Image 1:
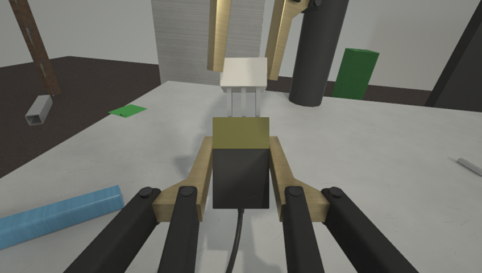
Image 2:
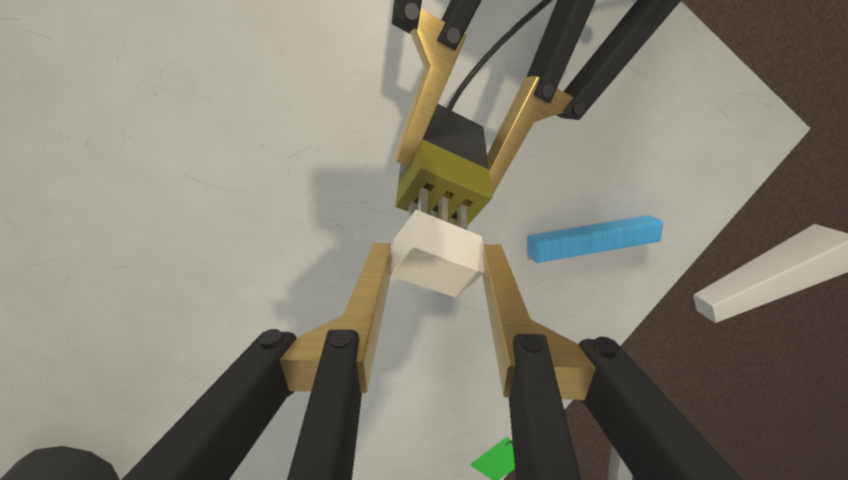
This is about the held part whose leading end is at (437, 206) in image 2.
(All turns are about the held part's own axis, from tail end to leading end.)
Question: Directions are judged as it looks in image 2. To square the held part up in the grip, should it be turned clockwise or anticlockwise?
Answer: Anticlockwise
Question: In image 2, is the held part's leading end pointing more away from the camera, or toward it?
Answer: Away
